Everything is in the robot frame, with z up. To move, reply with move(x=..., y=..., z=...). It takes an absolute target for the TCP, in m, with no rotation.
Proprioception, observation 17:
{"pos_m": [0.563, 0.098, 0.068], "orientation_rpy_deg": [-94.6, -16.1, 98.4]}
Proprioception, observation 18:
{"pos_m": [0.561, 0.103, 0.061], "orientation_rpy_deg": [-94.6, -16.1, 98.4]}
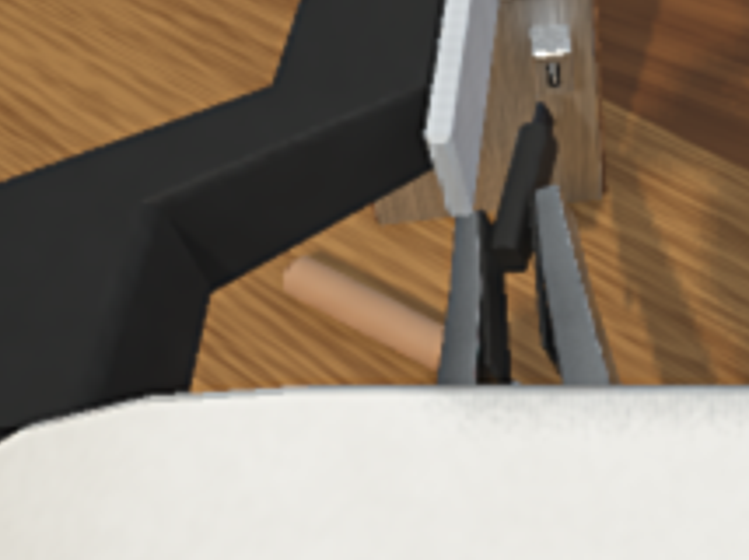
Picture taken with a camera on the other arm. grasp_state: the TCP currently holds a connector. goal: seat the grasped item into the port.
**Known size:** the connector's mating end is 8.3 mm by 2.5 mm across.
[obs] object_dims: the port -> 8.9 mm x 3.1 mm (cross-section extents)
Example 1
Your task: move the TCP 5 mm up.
move(x=0.561, y=0.103, z=0.066)
